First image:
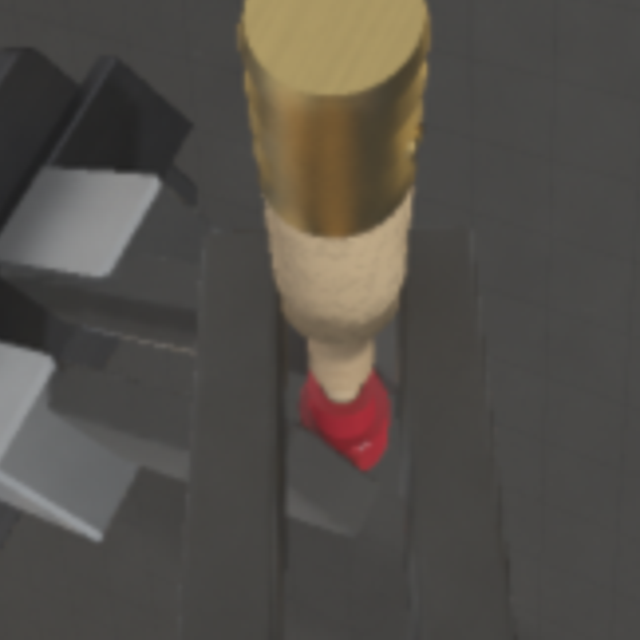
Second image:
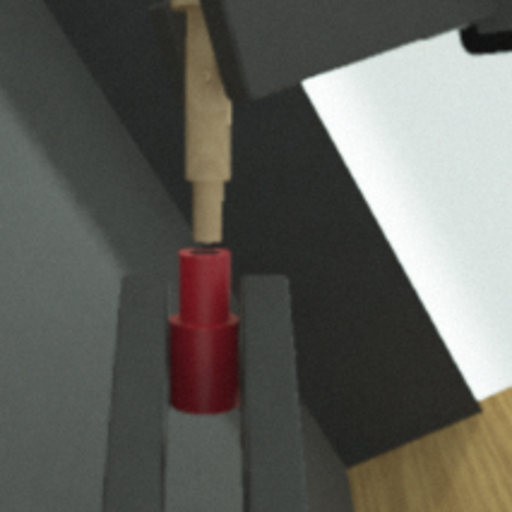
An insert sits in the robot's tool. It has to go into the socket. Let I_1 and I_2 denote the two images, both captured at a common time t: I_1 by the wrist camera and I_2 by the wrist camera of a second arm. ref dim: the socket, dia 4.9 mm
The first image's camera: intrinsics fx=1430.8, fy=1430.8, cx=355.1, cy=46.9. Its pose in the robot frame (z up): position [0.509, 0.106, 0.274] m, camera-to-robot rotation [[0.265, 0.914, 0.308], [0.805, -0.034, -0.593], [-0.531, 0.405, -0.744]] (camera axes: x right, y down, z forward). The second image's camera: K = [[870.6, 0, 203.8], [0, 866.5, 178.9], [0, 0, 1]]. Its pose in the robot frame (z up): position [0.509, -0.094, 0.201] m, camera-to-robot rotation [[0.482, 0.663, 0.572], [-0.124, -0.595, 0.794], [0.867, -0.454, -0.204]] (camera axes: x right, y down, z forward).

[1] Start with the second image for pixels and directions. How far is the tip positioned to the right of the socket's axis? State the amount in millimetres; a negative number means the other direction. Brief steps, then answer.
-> Tip at (207, 240), socket at (204, 252)
Gap along the axis ≈ 1.8 mm
Pushed straight in, it lands at (207, 252)
Its miss has a component of 3.3 px right
Scale that way ≈ 6.47 px/mm
Offset = 3.3 / 6.47 = 0.5 mm
Answer: +0.5
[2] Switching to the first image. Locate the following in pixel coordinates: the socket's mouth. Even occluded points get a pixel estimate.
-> (341, 382)
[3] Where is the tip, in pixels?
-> (341, 383)
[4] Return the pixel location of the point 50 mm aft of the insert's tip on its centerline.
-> (338, 228)
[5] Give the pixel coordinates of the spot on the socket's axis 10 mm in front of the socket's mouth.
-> (339, 357)
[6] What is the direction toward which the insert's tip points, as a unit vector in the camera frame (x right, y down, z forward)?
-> [0.00, 0.46, 0.89]
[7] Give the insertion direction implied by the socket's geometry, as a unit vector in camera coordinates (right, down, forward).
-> [0.01, 0.48, 0.88]
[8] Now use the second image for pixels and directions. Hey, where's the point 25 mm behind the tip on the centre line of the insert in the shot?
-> (208, 78)
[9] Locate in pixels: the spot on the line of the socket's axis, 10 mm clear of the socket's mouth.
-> (204, 188)
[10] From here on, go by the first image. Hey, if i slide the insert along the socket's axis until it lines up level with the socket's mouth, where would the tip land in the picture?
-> (342, 387)
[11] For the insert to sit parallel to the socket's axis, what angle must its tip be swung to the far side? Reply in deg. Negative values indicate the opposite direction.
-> -1
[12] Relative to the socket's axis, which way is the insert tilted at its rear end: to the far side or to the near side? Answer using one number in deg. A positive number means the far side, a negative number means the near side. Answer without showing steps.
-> -1
